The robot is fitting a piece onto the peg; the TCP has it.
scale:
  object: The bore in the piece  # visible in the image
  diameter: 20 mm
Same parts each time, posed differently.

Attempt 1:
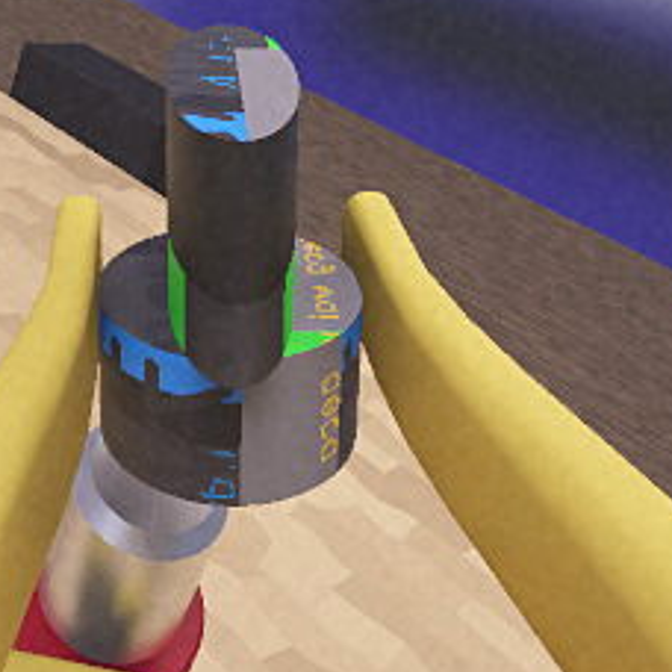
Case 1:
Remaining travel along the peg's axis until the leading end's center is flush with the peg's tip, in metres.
0.0107 m

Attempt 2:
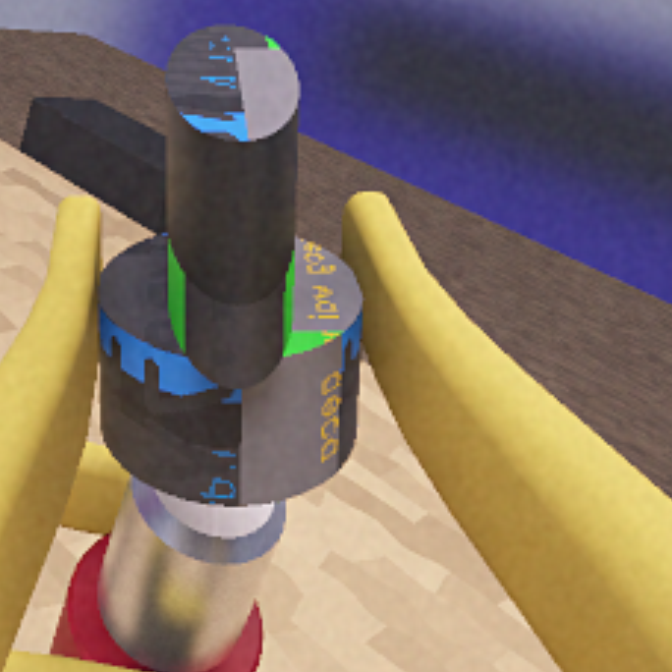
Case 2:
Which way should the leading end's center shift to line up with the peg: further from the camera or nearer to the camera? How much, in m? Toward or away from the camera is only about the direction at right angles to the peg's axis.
0.0024 m further
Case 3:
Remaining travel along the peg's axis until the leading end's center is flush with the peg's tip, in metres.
0.0117 m

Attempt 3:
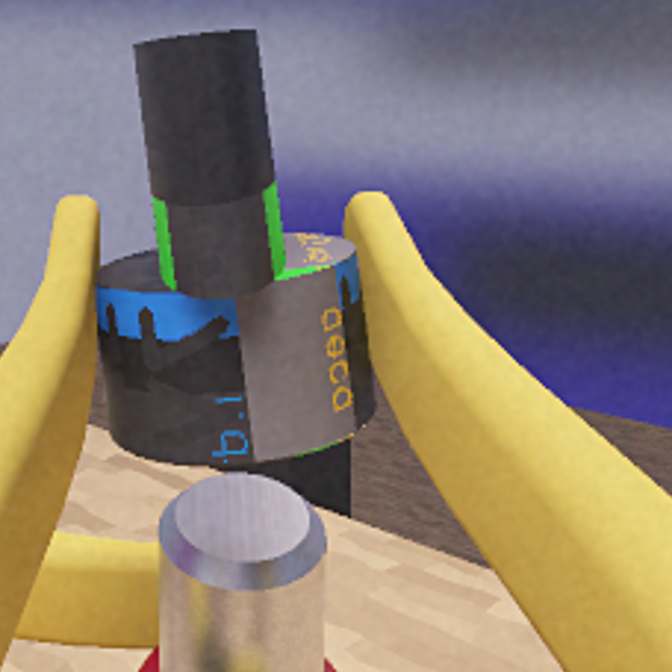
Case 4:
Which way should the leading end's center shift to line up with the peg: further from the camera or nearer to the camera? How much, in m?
0.0043 m further
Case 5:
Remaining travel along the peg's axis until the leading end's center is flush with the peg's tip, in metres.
0.0147 m
